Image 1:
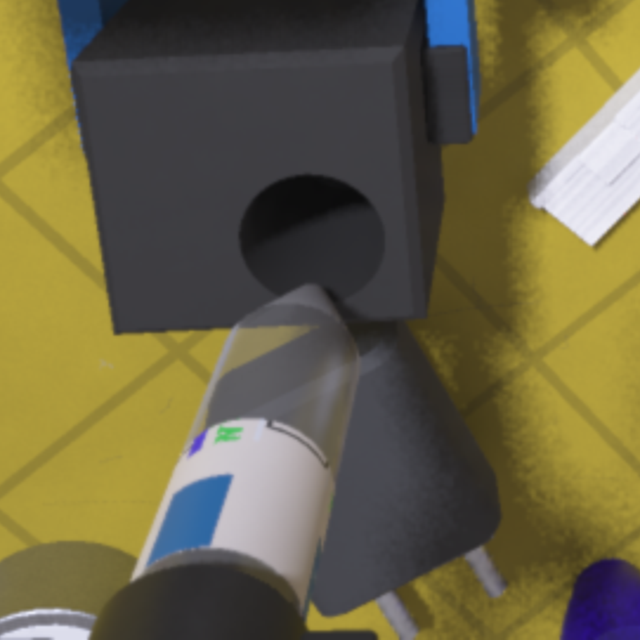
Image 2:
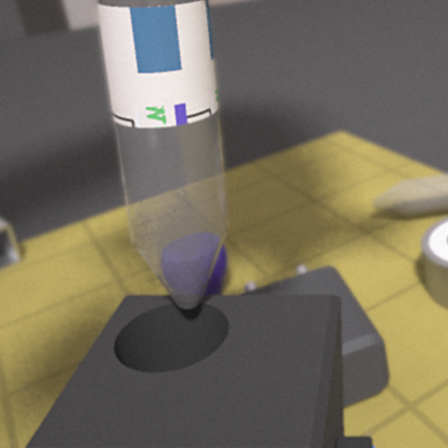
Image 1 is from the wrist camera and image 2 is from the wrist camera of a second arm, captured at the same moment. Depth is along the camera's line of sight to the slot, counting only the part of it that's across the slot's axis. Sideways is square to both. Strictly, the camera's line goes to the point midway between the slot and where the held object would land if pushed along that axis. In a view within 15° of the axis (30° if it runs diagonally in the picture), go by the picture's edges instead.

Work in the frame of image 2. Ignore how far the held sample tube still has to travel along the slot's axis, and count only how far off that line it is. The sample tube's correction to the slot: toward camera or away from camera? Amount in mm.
Toward camera, 7 mm.
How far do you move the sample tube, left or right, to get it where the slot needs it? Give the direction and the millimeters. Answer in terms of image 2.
3 mm left
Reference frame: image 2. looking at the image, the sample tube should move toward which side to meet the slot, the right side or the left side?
the left side
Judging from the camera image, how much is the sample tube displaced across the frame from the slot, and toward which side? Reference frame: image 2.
3 mm toward the right
